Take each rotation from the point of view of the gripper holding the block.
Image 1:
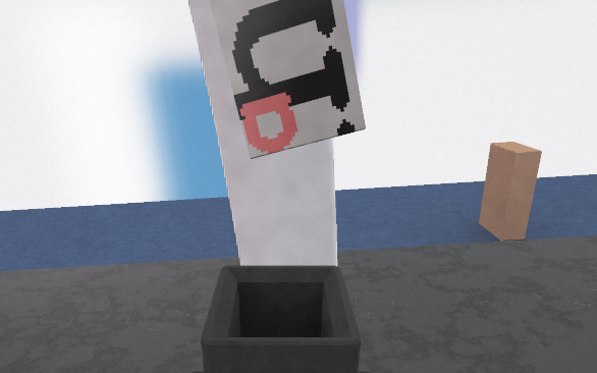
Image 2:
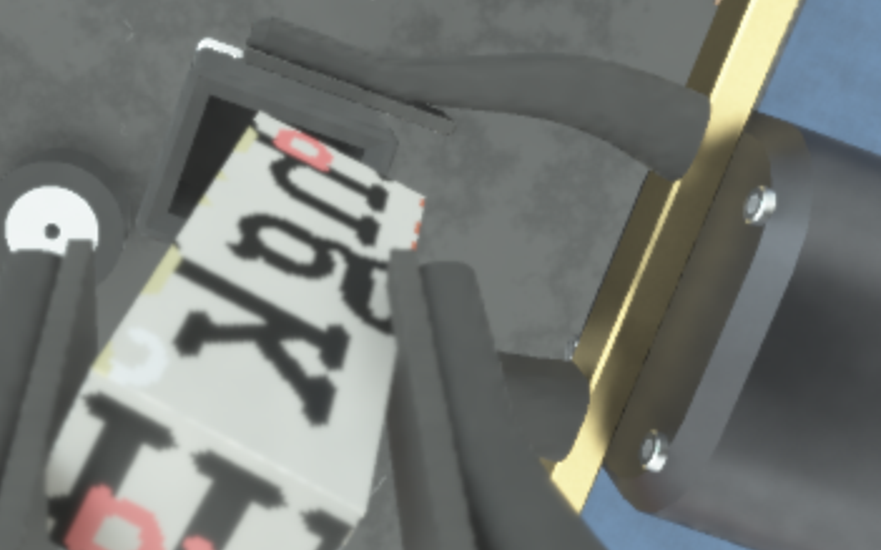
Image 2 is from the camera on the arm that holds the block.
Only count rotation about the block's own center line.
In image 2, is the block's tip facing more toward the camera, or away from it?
away

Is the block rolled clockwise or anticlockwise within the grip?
clockwise
